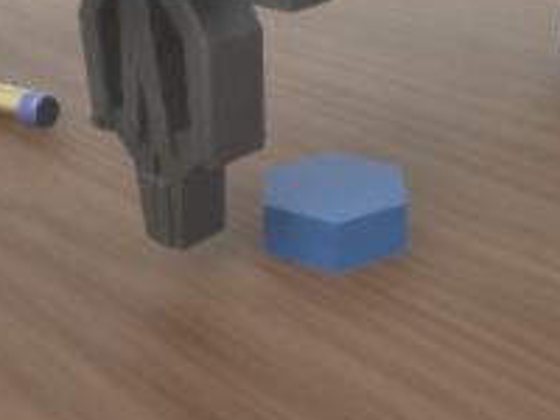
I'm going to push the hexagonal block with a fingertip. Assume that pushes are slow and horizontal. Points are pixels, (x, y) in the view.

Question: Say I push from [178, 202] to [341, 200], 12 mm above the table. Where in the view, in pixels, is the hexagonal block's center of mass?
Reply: [333, 208]

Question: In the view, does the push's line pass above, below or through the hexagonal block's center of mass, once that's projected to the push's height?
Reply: Through it

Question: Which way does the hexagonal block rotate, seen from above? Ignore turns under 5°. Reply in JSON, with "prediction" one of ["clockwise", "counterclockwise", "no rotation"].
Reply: {"prediction": "no rotation"}
